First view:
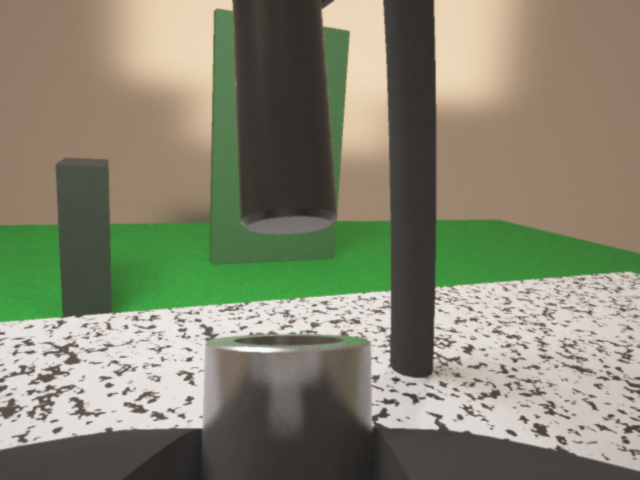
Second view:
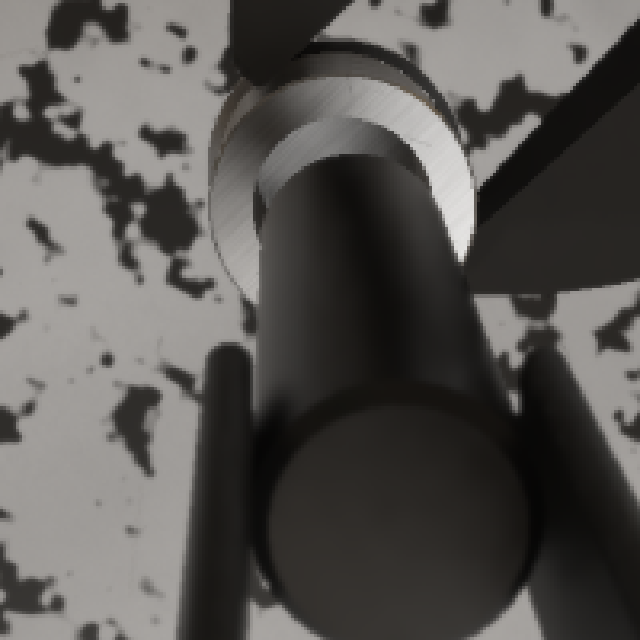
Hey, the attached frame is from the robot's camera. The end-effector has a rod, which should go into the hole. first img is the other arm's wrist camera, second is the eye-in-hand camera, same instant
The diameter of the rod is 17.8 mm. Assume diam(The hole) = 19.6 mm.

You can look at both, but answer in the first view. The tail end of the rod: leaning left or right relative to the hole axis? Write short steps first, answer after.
Tip at (289, 226)
30 mm back along its center line: (281, 75)
If it were straight, that would be at (290, 71)
The difference has a component of 9.7 px left
At about 5.2 px/mm, that's 9.7 / 5.2 = 1.9 mm
Its tail end leans asin(1.9 / 30) = 4° that way, so its tip points right
So: left
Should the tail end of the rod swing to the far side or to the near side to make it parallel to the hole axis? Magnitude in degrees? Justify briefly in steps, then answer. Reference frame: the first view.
Tip at (289, 226)
30 mm back along its center line: (281, 75)
If it were straight, that would be at (290, 71)
The difference has a component of 4.1 px to the far side
At about 2.42 px/mm, that's 4.1 / 2.42 = 1.7 mm
Its tail end leans asin(1.7 / 30) = 3° that way, so its tip points to the near side
So: near side, 3 deg
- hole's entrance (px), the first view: (288, 339)
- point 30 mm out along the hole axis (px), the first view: (290, 176)
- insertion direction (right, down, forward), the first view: [0.00, 0.99, -0.13]
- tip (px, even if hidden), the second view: (353, 240)
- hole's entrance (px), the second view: (342, 207)
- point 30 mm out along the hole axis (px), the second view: (352, 264)
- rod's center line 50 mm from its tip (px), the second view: (385, 445)
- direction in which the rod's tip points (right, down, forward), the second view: [-0.01, -0.17, 0.99]
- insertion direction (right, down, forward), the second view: [0.00, -0.09, 1.00]
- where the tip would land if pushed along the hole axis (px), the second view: (346, 204)
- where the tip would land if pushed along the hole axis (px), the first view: (288, 340)
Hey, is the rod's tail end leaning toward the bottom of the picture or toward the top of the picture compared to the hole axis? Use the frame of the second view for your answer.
down
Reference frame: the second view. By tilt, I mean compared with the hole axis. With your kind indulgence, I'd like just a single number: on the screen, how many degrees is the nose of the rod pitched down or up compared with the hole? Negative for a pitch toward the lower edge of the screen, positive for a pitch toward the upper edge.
+5°
